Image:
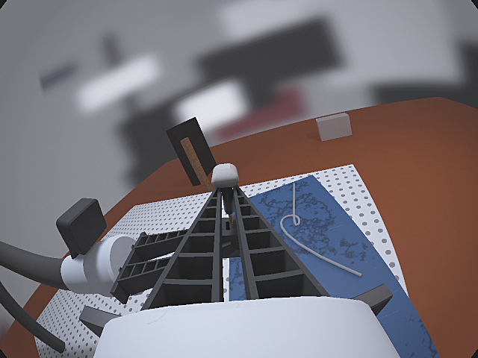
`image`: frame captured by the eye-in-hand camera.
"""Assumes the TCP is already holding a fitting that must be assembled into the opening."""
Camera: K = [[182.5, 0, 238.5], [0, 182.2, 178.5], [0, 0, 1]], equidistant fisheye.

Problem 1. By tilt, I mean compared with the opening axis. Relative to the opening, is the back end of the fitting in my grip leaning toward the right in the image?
No

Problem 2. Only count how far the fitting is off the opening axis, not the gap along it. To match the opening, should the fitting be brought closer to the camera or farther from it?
Closer

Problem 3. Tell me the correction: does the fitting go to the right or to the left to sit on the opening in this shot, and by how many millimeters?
To the left, 2.8 millimeters

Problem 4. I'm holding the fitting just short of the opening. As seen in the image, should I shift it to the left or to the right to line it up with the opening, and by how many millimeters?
To the left, 2.8 mm
